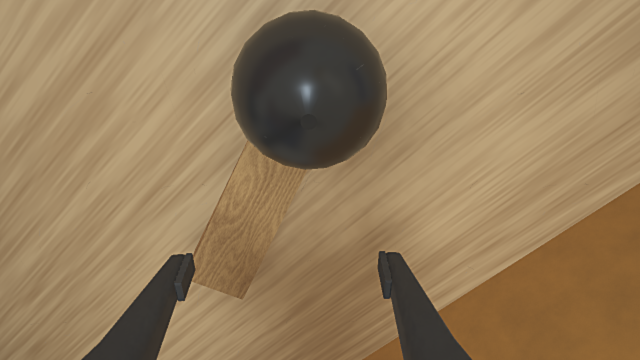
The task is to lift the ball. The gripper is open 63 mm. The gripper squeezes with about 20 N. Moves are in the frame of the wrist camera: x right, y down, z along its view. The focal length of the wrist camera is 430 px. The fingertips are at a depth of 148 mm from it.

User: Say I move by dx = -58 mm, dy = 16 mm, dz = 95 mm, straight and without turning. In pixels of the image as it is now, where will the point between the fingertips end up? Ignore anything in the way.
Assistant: [196, 257]

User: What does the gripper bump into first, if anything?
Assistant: Nothing

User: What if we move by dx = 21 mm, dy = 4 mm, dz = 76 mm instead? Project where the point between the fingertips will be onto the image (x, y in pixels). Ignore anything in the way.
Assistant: [338, 241]

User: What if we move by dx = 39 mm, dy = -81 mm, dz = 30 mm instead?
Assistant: [386, 50]

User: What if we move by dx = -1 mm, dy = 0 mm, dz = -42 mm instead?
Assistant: [267, 292]

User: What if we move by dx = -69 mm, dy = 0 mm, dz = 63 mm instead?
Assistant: [155, 236]

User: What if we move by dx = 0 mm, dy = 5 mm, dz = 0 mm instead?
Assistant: [286, 275]

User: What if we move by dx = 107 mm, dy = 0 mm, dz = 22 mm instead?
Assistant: [560, 249]

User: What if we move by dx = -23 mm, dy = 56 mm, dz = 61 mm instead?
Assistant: [248, 352]

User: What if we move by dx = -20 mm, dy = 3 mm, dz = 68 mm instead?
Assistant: [256, 241]
